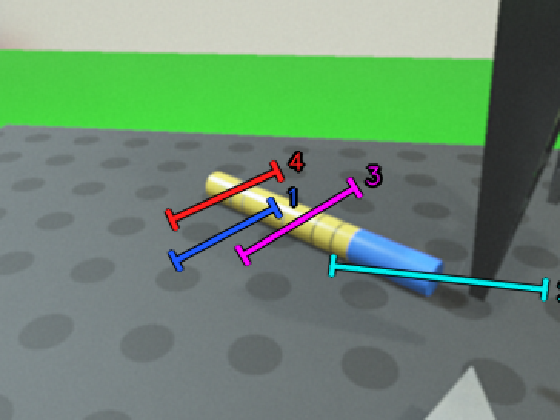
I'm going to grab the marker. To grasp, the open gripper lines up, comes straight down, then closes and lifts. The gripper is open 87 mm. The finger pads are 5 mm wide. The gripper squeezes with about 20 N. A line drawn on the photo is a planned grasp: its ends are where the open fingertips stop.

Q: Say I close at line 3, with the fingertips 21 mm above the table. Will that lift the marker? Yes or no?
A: No
